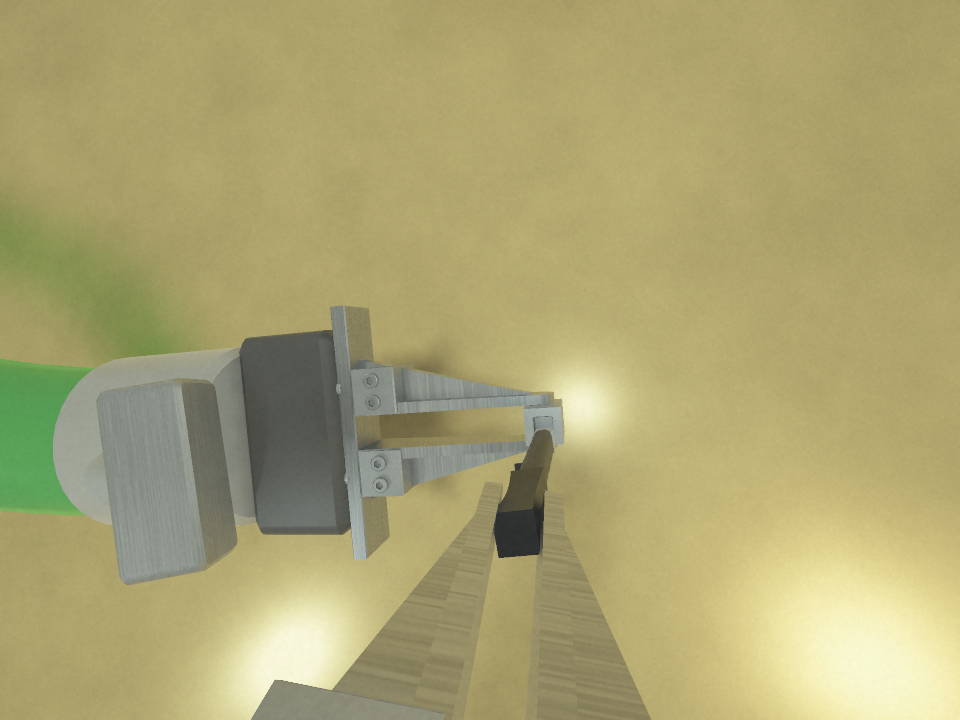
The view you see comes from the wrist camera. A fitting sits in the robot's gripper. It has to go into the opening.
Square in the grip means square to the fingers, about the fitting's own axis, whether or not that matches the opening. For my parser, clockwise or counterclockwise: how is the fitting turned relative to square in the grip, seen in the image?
counterclockwise

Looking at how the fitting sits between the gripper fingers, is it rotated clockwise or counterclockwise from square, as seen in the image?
Counterclockwise

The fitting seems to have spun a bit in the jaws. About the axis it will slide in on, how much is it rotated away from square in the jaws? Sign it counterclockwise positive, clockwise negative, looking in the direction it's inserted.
16.7°

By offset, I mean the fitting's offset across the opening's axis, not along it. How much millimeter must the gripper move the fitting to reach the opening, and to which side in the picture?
1.3 mm to the left

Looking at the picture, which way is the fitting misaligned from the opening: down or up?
Down

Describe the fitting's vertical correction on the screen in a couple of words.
Move it up
